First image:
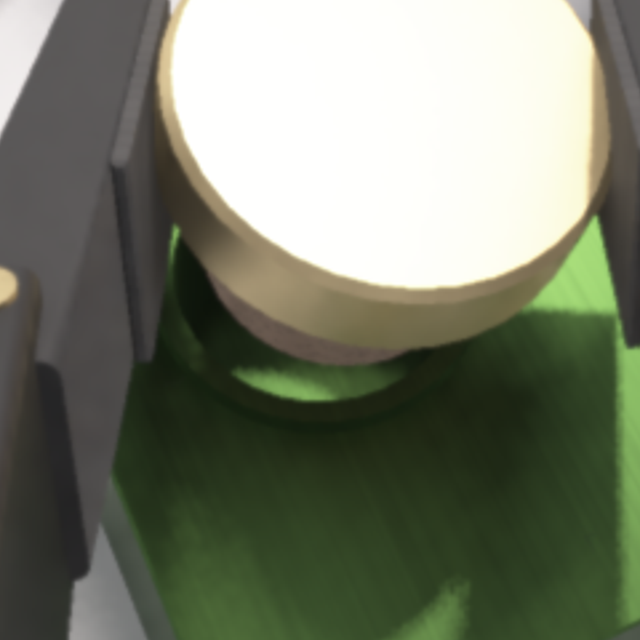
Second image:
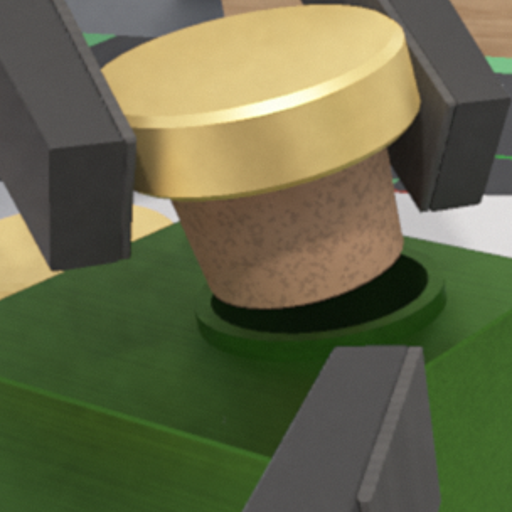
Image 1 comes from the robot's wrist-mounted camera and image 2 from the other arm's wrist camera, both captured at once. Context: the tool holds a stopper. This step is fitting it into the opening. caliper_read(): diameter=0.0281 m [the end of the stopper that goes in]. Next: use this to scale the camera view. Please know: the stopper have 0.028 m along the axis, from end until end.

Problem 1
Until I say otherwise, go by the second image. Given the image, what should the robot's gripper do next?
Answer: Swing the stopper's tail end 7 degrees right and 3 degrees to the far side, pivoting on its lower end. Move the stopper 1 mm right and 1 mm to the far side. Then push it straight in.
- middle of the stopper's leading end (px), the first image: [335, 240]
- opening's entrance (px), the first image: [319, 263]
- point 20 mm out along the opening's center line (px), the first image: [331, 161]
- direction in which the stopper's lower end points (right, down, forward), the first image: [-0.23, 0.53, 0.82]
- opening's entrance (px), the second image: [321, 287]
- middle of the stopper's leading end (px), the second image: [307, 259]
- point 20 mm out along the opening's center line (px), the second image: [296, 145]
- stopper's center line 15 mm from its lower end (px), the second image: [274, 155]
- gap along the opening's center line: 5 mm
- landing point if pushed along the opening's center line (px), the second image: [312, 290]
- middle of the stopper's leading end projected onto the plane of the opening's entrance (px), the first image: [333, 262]
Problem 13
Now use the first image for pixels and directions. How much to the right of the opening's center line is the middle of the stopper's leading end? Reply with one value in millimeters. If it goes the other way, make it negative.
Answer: 1
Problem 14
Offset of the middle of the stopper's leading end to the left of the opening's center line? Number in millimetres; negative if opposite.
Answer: -1
